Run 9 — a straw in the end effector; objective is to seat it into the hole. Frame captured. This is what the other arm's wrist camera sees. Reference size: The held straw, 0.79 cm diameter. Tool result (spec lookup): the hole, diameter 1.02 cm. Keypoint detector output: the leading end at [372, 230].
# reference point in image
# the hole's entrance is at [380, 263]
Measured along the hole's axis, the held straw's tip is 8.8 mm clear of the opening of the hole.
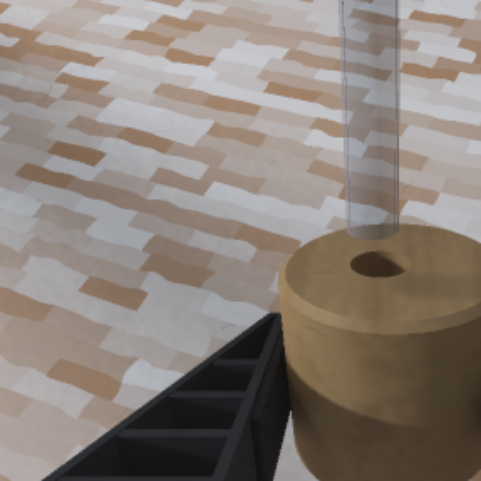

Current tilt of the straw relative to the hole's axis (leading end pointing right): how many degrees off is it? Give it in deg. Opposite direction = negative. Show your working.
Leading end at [372, 230]
20 mm back along its center line: [370, 93]
If it were straight, that would be at [370, 94]
The difference has a component of 0.3 px right
At about 7.29 px/mm, that's 0.3 / 7.29 = 0.0 mm
Its back end leans asin(0.0 / 20) = 0° that way
Final answer: 0
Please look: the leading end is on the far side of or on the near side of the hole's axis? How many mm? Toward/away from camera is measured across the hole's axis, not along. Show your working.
Leading end at [372, 230], hole at [380, 263]
Gap along the axis ≈ 8.8 mm
Pushed straight in, it lands at [373, 281]
Its miss has a component of 17.5 px to the near side
Scale that way ≈ 2.77 px/mm
Offset = 17.5 / 2.77 = 6.3 mm
Final answer: 6.3 mm to the near side
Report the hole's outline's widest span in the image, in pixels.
60
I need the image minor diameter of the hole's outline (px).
27
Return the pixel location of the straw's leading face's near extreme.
[372, 240]
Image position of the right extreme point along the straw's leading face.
[398, 229]
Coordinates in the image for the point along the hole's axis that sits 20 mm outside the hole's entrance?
[379, 145]
